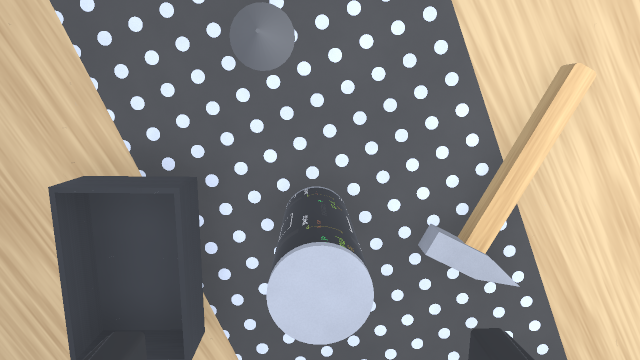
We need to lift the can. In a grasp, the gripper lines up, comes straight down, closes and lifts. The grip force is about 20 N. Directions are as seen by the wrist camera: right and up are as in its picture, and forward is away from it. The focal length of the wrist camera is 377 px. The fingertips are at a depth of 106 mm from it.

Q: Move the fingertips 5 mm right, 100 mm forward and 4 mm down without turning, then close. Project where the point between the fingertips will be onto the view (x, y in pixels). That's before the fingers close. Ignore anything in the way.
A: (323, 277)

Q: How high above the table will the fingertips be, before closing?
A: 114 mm

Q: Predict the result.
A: It's held firmly, and lifts cleanly.
